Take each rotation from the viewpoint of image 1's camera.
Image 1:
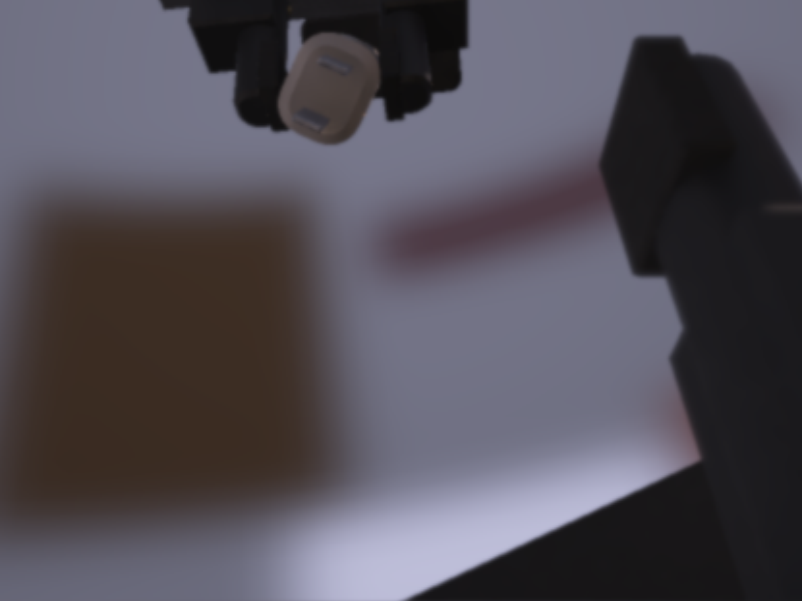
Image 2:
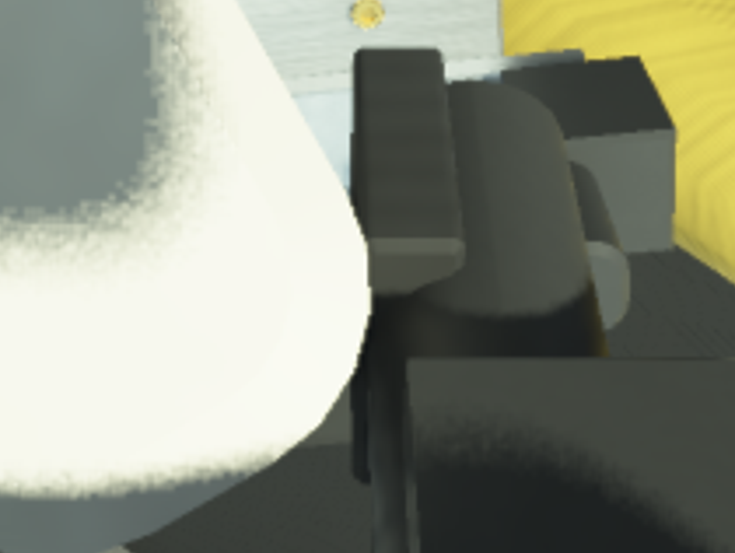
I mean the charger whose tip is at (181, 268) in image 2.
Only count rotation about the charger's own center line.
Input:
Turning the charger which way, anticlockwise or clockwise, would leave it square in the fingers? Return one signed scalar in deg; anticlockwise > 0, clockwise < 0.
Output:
30
